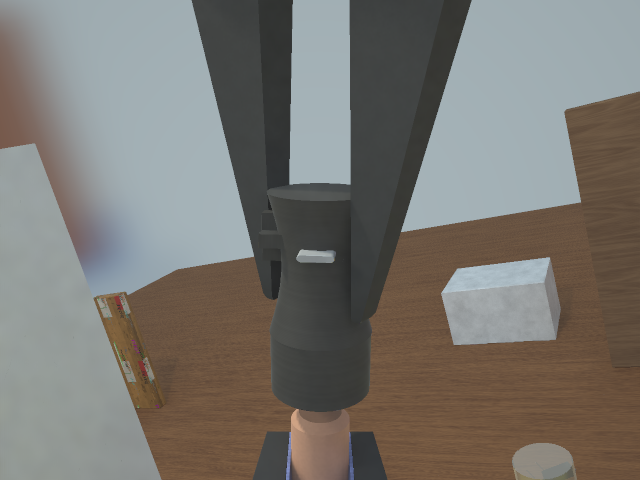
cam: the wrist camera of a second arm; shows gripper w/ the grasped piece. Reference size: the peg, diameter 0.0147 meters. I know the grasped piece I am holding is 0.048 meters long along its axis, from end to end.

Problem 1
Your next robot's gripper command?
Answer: It's lined up and straight, so push it straight on.
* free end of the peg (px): [320, 411]
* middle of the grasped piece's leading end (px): [320, 385]
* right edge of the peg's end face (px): [341, 411]
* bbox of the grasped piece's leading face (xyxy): [271, 363, 369, 412]
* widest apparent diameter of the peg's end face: 43 px
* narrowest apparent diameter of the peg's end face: 23 px
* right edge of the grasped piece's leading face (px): [369, 386]
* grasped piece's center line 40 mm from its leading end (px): [321, 227]
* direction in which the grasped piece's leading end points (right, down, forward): [0.00, 0.97, 0.25]
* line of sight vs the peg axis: 58 degrees
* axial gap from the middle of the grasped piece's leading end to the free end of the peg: 7.0 mm
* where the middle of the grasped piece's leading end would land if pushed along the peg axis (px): [320, 411]
